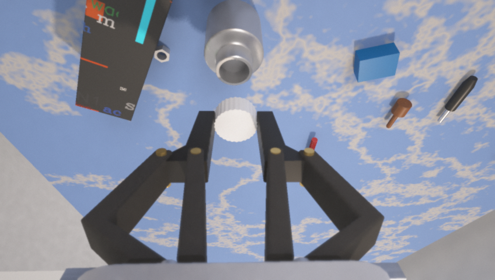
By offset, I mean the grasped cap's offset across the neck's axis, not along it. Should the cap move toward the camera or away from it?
toward
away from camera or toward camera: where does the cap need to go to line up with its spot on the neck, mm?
toward camera, 27.7 mm
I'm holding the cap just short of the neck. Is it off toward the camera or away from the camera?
It's off away from the camera.
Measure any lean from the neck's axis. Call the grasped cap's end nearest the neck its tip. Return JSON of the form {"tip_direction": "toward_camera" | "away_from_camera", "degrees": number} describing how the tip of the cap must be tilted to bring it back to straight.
{"tip_direction": "toward_camera", "degrees": 9}
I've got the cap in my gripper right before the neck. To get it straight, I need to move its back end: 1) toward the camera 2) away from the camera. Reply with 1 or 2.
2
